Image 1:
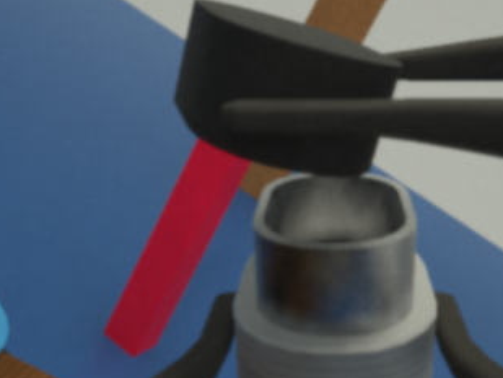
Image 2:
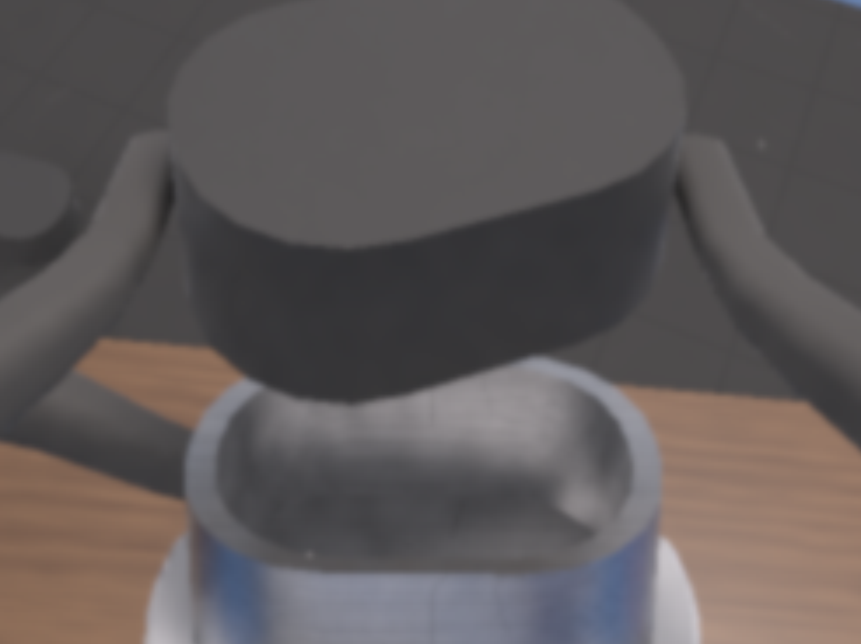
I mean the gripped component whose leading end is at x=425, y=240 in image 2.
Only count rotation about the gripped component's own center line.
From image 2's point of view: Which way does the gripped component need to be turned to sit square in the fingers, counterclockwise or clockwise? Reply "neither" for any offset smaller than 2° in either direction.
clockwise
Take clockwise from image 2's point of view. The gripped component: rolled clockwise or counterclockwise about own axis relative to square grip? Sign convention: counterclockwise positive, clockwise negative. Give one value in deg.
21
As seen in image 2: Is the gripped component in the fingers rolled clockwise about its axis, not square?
no
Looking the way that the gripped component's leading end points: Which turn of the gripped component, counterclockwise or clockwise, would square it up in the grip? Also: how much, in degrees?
clockwise, 21°
